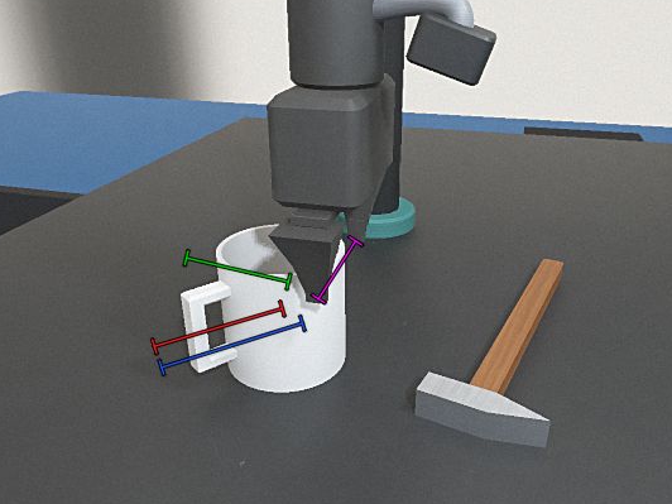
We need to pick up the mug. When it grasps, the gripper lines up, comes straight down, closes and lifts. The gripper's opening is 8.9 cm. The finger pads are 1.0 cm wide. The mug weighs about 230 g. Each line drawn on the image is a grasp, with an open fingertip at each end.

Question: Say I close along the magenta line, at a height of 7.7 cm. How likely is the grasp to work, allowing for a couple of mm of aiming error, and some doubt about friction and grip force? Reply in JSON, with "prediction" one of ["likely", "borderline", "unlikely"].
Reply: {"prediction": "unlikely"}
